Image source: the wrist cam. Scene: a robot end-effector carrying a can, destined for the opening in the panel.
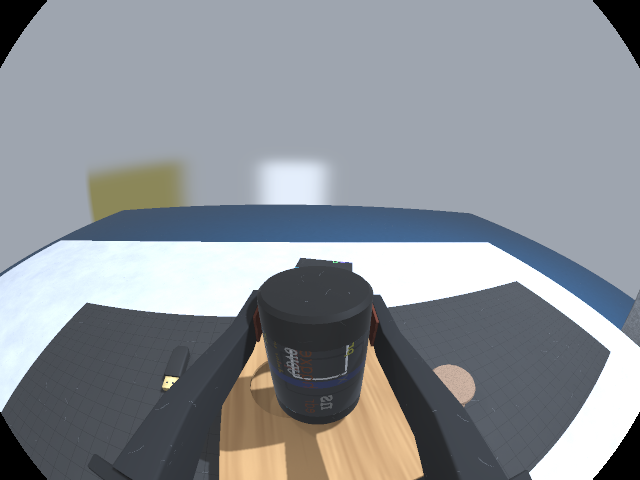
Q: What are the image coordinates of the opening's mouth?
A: [290, 383]
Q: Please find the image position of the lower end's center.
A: [318, 391]
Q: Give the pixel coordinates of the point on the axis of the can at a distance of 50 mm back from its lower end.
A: [316, 333]
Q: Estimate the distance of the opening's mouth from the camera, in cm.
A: 16.1 cm
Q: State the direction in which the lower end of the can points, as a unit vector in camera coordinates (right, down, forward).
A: [0.02, 0.97, 0.26]
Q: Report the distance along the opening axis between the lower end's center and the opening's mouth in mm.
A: 4 mm
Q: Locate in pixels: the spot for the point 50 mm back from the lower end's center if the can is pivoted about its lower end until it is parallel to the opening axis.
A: [321, 338]
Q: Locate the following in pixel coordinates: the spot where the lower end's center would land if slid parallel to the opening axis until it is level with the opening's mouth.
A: [318, 394]
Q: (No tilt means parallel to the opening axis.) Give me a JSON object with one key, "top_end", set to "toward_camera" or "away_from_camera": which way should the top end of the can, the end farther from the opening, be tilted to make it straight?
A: {"top_end": "toward_camera"}
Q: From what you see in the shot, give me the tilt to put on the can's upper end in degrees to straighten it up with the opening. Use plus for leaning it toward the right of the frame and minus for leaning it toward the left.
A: 2.8°
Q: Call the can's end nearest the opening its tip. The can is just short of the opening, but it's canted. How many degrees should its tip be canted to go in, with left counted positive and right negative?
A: +2.8°
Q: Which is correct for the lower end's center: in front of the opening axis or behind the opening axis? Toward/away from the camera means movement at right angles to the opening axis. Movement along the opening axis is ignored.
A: In front
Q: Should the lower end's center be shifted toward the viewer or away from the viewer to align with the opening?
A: Away
